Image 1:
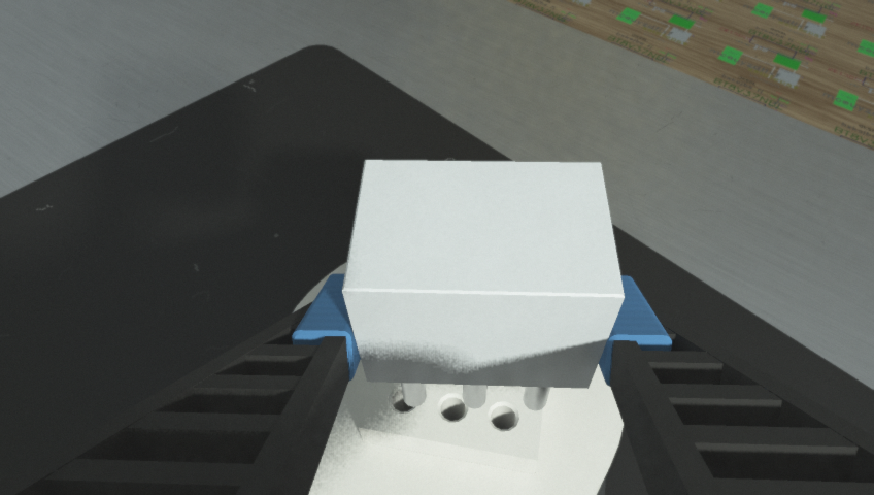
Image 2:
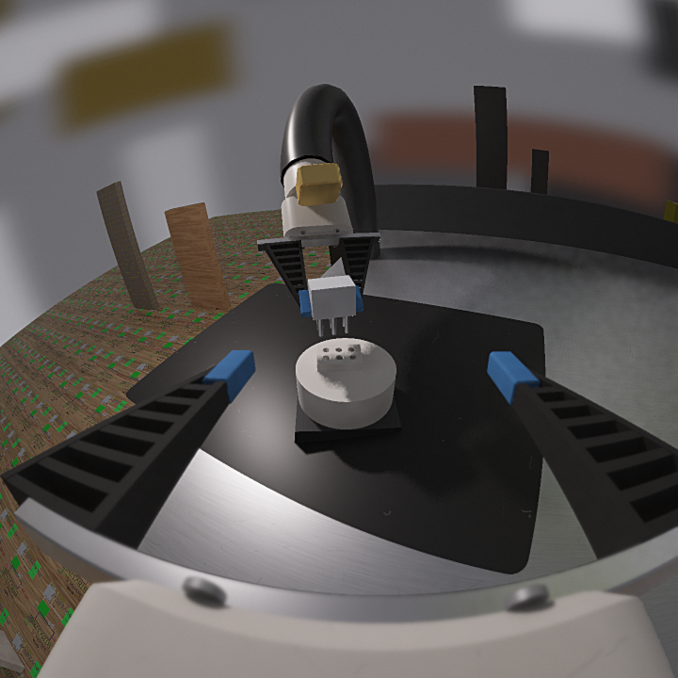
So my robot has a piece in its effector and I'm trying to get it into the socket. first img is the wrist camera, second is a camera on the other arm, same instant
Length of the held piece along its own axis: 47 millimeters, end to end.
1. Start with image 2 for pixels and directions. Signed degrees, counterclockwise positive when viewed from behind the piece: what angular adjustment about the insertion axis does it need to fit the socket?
-9

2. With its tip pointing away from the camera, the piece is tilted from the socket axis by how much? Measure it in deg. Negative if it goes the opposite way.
-1

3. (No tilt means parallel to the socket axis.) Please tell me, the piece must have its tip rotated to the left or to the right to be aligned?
To the left.

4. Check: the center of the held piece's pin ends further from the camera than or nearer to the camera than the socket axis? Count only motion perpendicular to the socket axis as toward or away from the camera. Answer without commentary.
further

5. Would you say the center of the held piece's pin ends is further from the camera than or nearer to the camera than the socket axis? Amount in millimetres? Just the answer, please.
6.7 mm further

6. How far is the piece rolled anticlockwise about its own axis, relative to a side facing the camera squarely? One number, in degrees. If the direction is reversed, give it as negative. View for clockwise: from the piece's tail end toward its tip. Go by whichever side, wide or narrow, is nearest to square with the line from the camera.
9
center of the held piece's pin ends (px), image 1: (474, 370)
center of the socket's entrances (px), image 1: (457, 384)
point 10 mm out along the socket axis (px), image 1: (456, 364)
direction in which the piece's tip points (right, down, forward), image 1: [0.03, 0.62, 0.79]
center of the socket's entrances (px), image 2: (339, 353)
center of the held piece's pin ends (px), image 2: (333, 330)
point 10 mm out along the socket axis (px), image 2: (339, 344)
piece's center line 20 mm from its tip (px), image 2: (332, 310)
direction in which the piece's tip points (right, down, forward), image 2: [0.01, 0.85, 0.53]
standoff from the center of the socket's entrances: 21.6 mm
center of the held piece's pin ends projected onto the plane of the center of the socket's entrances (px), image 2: (333, 349)
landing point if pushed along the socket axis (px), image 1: (474, 414)
